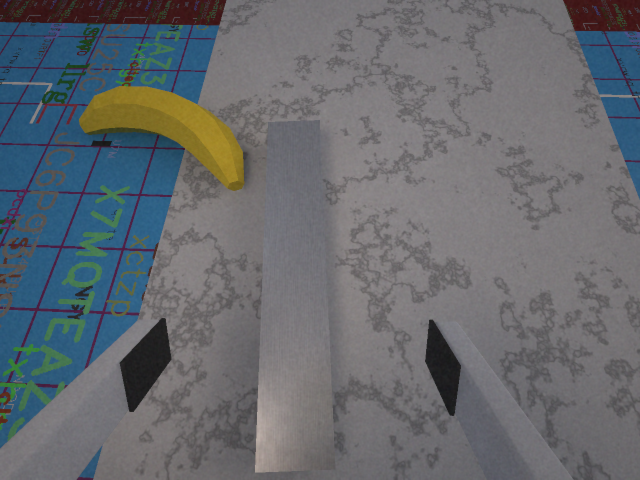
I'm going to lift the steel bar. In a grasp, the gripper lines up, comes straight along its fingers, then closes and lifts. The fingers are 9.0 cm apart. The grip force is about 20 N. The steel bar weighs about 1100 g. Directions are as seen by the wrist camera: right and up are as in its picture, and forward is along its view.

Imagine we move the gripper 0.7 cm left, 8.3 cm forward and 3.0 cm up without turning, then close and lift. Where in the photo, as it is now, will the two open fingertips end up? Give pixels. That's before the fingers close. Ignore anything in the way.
(220, 247) and (370, 247)

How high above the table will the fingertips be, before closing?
1.0 cm

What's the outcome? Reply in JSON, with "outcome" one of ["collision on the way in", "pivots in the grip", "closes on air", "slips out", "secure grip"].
{"outcome": "secure grip"}
